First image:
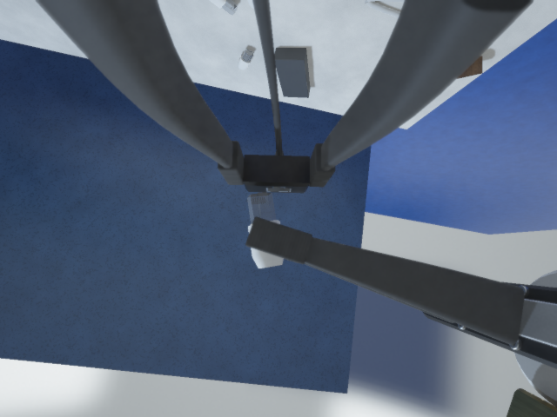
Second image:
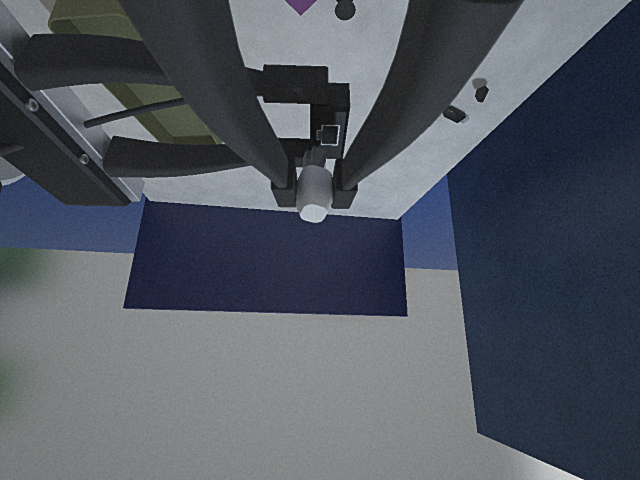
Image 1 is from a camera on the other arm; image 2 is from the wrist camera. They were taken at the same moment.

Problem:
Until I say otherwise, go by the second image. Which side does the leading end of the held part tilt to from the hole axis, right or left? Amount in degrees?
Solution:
0°
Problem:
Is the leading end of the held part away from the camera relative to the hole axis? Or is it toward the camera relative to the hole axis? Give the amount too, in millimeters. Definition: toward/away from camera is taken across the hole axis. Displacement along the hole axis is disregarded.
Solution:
9.8 mm away
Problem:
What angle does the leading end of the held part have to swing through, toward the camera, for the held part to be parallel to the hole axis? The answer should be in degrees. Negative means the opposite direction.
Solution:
10
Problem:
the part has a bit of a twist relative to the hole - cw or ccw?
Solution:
cw
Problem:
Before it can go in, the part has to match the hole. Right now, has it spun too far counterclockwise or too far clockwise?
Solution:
clockwise
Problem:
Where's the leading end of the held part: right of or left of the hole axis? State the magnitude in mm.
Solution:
6.9 mm left
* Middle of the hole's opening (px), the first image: (278, 189)
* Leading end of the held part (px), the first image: (259, 194)
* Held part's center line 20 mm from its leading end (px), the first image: (265, 233)
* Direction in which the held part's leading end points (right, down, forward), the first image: [-0.16, -0.97, 0.19]
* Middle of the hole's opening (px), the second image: (330, 135)
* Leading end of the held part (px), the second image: (315, 156)
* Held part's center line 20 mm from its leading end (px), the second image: (314, 185)
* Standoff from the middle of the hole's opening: 4.6 mm
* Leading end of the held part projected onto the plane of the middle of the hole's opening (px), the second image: (315, 149)
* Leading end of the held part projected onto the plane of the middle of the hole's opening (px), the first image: (259, 186)
